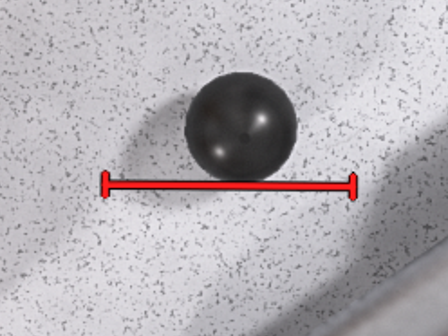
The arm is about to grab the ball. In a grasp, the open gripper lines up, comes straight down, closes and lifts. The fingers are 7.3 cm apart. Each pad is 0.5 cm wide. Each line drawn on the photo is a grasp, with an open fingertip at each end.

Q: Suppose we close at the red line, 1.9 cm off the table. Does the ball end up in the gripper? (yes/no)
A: no
